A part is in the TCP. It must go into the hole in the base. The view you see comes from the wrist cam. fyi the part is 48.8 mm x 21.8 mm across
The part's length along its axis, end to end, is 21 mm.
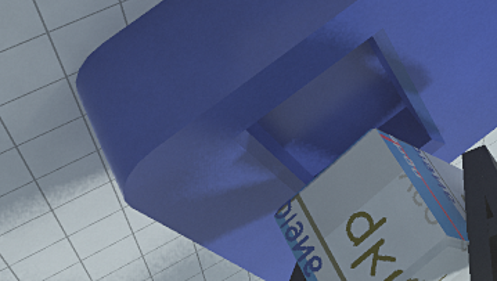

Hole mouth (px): (356, 141)
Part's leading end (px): (387, 190)
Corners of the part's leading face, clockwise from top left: (278, 208), (370, 128), (472, 176), (399, 237)
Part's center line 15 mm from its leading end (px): (433, 262)
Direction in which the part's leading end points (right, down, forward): [-0.48, -0.63, 0.61]
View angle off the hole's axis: 65°
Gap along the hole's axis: 12.4 mm
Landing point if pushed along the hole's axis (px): (351, 139)
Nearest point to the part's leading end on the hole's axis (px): (391, 192)
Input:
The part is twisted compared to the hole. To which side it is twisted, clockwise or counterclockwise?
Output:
Counterclockwise
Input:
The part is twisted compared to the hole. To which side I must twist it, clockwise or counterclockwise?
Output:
Clockwise
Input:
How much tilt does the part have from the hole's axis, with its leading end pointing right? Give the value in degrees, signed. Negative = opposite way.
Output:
+2
